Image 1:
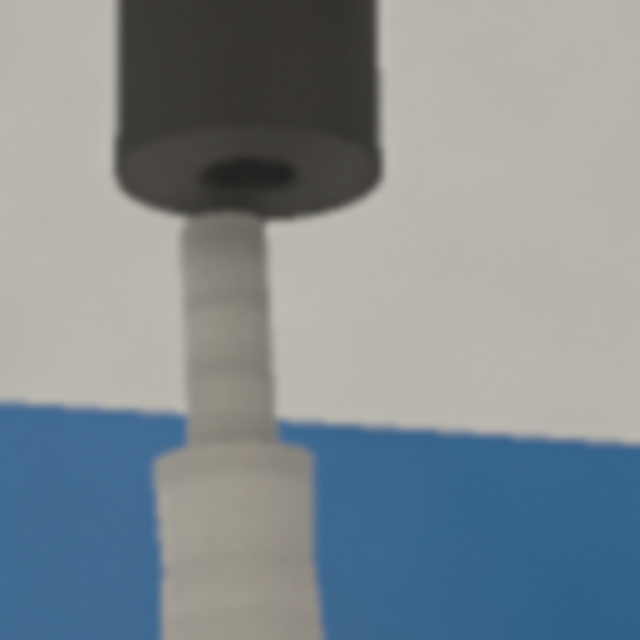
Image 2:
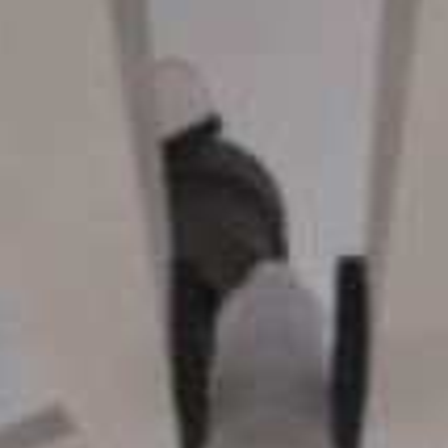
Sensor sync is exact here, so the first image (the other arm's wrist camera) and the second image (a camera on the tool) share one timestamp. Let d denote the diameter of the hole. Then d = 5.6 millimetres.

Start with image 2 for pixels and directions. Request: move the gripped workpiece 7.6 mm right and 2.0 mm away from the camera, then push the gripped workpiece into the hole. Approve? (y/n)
No. That move goes the wrong way. Swing the gripped workpiece's tail end 2 degrees away from the camera, pivoting on its leading end. Move the gripped workpiece 7.6 mm left and 2.0 mm away from the camera. Then guide it straight in.
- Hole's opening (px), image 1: [248, 177]
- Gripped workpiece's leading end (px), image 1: [222, 227]
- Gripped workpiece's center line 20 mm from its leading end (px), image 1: [238, 555]
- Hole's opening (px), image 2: [188, 305]
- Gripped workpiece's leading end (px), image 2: [273, 289]
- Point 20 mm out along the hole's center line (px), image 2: [180, 376]
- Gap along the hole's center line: 0.3 mm
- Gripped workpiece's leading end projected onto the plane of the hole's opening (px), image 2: [272, 288]
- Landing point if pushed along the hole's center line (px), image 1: [222, 223]
